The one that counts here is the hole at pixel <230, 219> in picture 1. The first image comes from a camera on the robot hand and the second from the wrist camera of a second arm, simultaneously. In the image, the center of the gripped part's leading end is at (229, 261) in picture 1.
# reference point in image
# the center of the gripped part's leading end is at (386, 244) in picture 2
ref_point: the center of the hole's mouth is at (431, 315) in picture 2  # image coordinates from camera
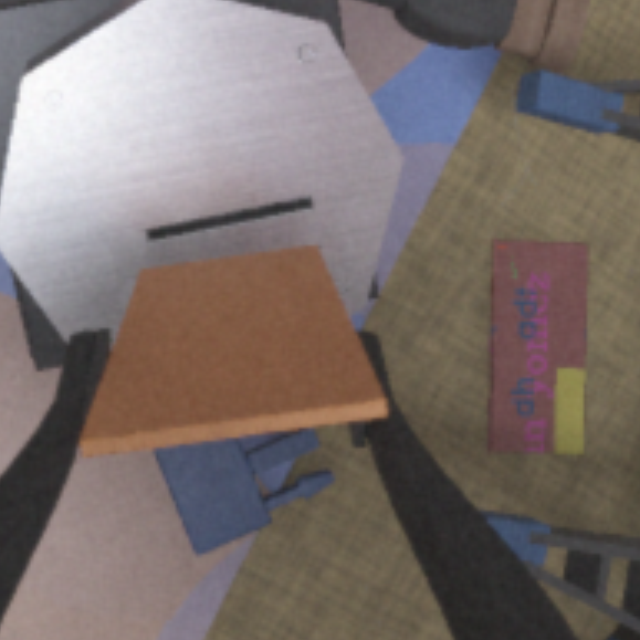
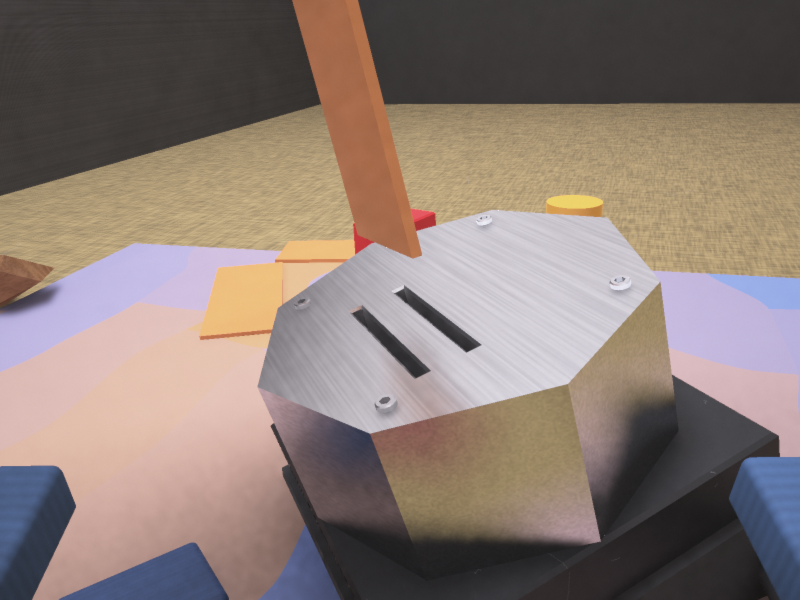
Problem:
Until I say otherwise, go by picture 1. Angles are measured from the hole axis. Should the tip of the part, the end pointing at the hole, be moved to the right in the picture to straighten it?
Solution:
No

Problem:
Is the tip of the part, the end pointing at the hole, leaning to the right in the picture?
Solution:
Yes

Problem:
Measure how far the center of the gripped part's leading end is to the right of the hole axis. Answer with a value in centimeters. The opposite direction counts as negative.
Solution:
-0.33

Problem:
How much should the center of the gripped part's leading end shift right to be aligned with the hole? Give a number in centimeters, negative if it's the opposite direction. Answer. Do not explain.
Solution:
+0.33

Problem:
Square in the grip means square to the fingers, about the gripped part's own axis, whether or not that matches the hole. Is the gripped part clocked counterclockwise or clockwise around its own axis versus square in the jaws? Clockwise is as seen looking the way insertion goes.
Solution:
Counterclockwise

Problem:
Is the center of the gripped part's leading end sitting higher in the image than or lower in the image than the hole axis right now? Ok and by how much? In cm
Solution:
Lower, 0.44 cm

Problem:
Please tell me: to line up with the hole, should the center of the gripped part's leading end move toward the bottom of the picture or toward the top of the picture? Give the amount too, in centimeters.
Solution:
Up, 0.44 cm

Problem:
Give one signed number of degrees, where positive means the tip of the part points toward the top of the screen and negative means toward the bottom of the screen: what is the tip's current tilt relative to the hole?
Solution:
-4

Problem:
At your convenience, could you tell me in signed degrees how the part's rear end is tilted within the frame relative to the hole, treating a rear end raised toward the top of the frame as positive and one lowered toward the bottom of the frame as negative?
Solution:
+4°
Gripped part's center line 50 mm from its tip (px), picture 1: (230, 325)
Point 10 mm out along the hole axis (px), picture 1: (237, 230)
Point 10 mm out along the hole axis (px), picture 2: (420, 276)
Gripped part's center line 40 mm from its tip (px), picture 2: (335, 54)
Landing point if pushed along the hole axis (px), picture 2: (409, 316)
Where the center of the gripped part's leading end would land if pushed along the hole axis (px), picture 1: (215, 239)
